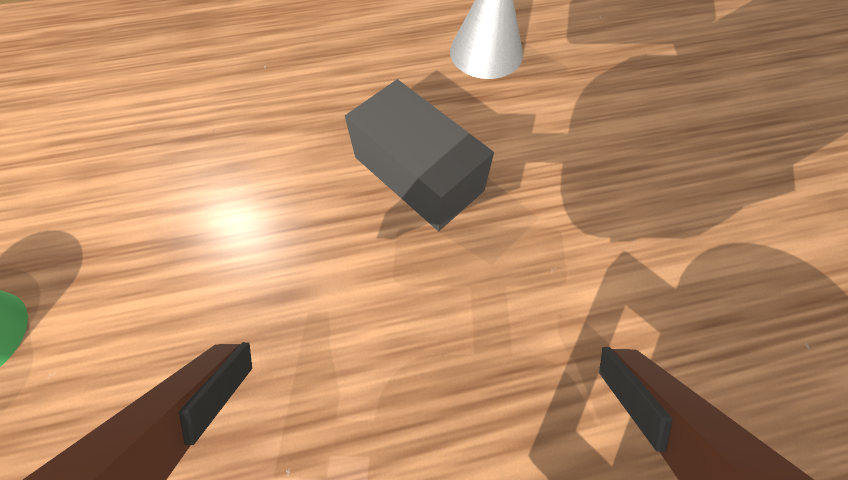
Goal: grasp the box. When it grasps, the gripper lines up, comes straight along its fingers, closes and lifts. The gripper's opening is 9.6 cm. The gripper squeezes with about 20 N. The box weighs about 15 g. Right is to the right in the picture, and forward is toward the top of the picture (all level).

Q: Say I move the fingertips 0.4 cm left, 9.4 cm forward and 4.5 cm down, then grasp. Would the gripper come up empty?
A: No
